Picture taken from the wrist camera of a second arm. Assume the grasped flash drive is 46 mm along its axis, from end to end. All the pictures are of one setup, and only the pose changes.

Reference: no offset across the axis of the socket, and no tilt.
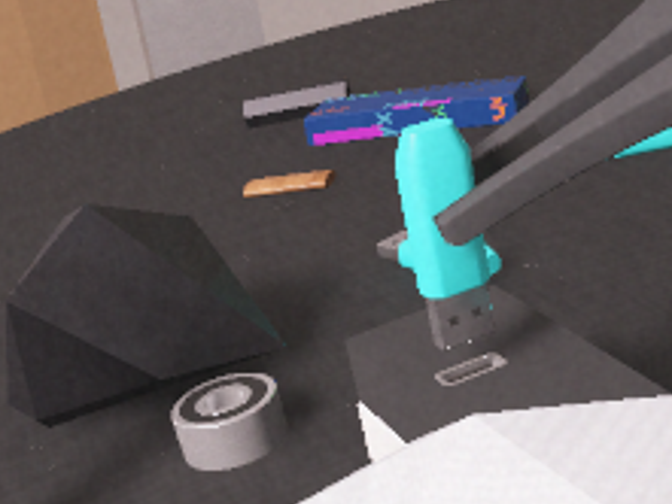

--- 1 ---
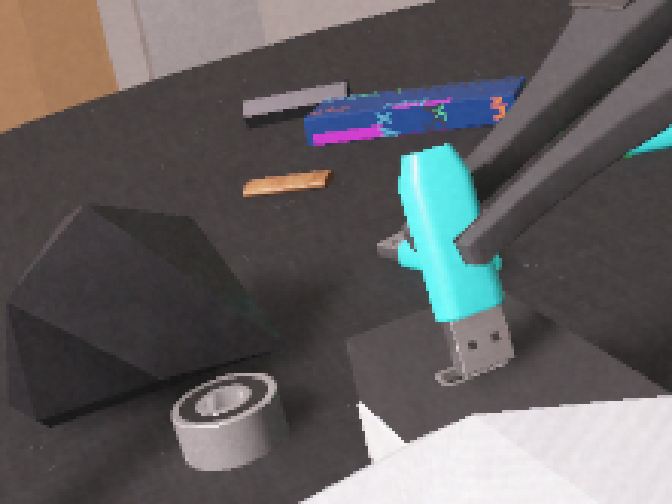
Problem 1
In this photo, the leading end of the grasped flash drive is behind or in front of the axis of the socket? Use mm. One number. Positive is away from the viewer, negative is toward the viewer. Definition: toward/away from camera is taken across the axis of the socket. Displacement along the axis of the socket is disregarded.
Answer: -3.8
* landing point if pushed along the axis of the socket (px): [487, 374]

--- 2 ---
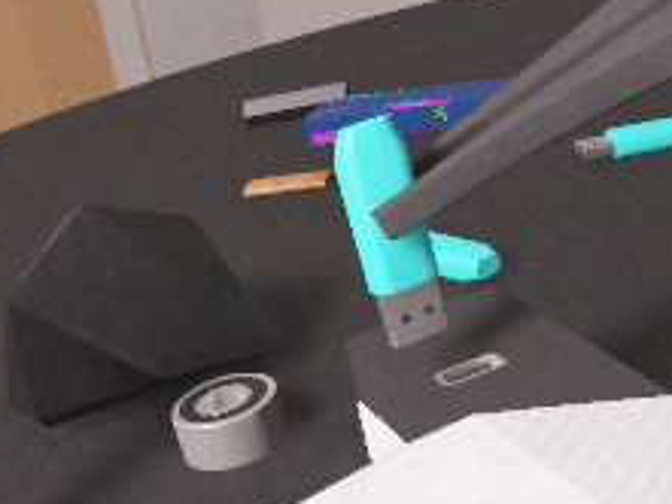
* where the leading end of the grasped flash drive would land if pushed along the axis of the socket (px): [428, 374]

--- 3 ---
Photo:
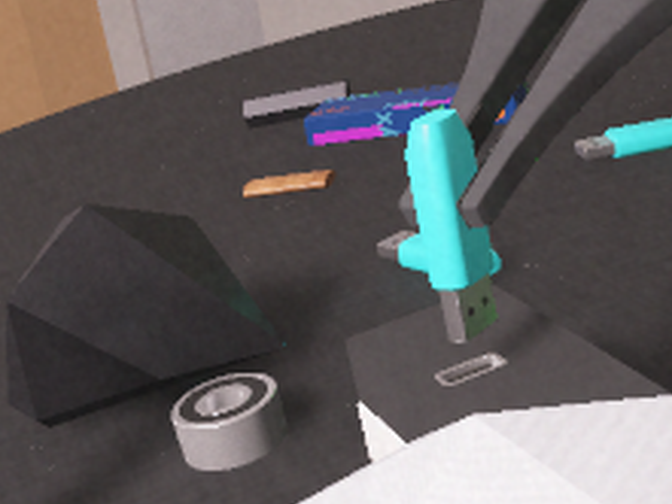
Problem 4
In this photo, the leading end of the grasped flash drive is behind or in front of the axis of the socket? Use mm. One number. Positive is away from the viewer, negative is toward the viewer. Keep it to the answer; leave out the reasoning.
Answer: 1.0
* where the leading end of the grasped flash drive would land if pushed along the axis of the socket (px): [480, 365]

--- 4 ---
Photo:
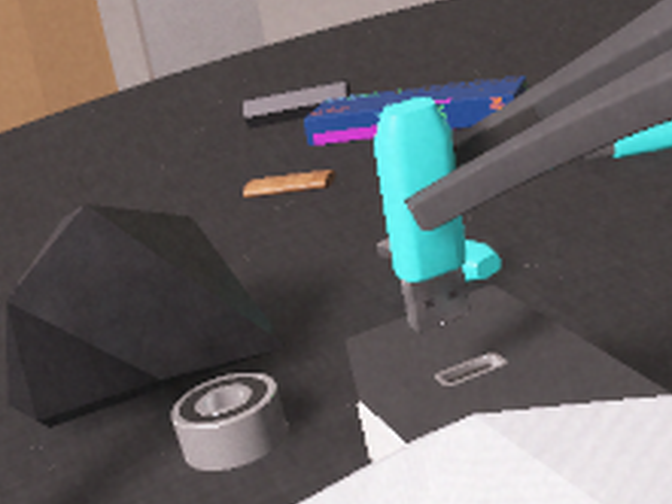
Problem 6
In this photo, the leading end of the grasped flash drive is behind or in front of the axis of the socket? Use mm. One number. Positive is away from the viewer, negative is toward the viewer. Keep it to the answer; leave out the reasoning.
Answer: -1.9
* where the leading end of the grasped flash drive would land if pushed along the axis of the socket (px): [450, 377]

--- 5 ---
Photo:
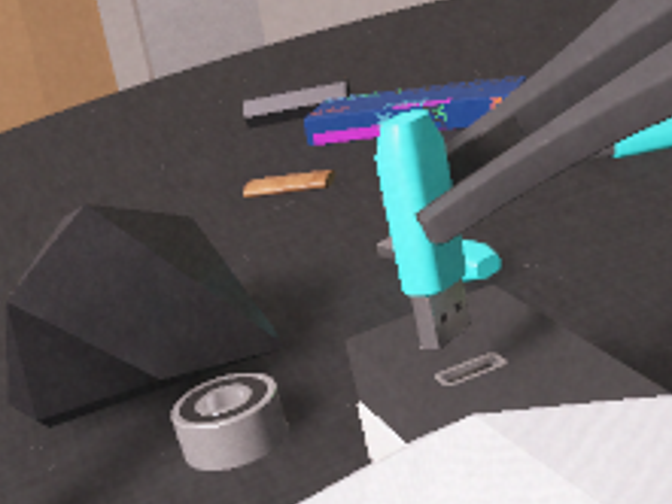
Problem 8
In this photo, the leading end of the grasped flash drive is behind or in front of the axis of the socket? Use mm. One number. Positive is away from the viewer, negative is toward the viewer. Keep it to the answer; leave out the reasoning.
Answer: -5.2
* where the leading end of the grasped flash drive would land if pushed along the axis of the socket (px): [455, 383]

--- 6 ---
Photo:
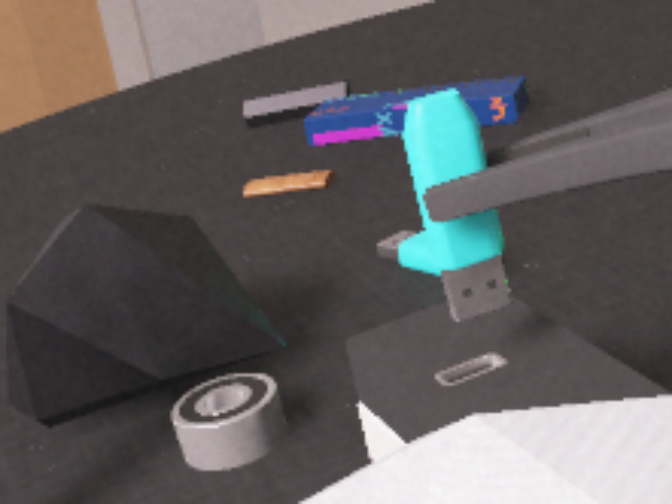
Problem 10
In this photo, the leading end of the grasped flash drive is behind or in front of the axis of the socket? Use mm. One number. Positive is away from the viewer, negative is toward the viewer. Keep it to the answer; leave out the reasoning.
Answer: 1.9
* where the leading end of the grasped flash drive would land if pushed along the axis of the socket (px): [490, 361]

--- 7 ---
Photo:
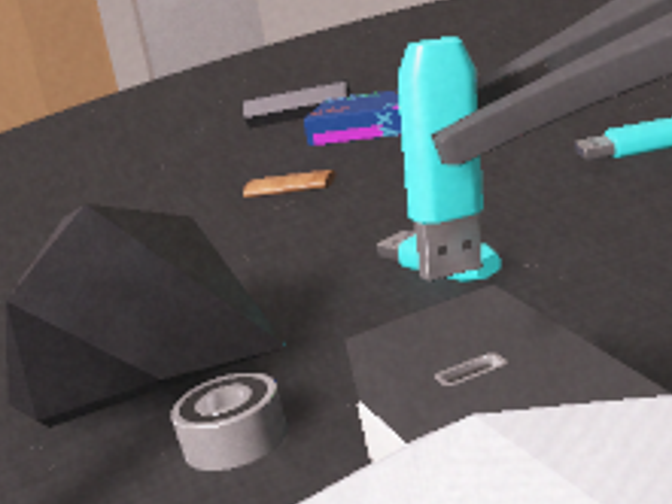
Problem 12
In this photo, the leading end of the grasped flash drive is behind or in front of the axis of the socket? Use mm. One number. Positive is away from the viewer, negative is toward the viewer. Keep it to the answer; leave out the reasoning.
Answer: -4.3
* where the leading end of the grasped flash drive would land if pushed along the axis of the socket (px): [470, 378]
